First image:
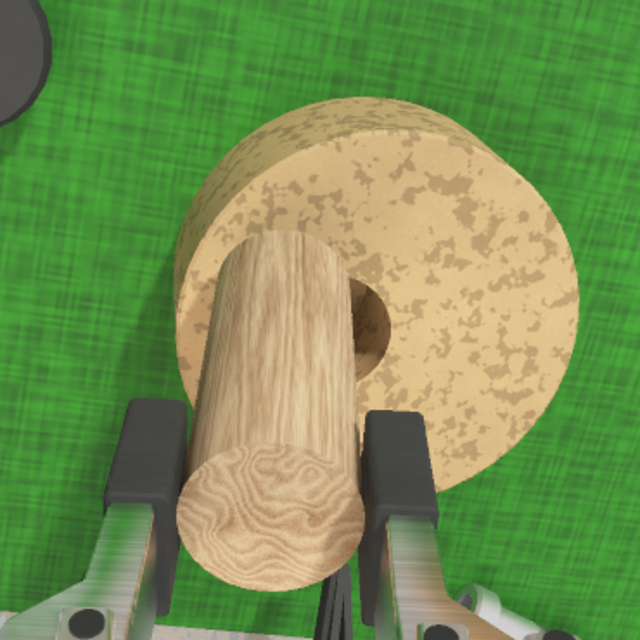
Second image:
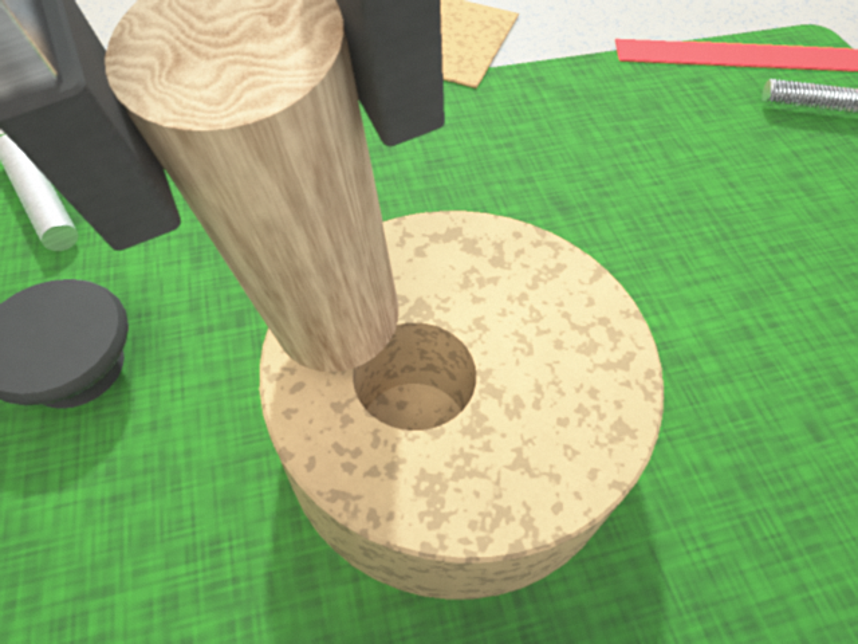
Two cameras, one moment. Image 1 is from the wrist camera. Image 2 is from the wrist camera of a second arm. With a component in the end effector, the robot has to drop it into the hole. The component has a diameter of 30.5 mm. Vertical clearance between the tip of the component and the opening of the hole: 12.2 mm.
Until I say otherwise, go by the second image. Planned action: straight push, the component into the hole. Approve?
Not yet. Tilt the component's rear end 5° to the right and 8° away from the viewer, pivoting on its tip. Shift the component 18.0 mm to the right and 11.7 mm toward the viewer. Then guide it straight in.
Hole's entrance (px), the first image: (329, 334)
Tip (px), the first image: (283, 290)
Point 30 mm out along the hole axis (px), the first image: (350, 390)
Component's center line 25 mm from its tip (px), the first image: (280, 347)
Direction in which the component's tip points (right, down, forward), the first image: [0.00, -0.43, 0.90]
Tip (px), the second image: (335, 312)
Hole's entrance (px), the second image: (414, 373)
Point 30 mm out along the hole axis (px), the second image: (415, 302)
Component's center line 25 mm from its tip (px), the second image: (313, 258)
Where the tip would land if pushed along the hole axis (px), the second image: (340, 340)
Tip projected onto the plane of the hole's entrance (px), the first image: (277, 271)
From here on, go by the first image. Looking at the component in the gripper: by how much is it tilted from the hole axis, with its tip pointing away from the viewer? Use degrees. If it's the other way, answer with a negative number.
-3
